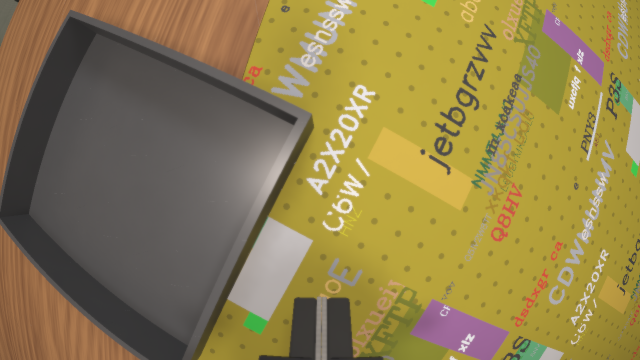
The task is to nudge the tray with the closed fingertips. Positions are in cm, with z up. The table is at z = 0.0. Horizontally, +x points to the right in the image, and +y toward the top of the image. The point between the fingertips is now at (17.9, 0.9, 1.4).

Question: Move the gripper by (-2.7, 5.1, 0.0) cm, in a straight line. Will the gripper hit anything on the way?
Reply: Yes.

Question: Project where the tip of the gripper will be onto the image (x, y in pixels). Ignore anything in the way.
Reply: (261, 199)
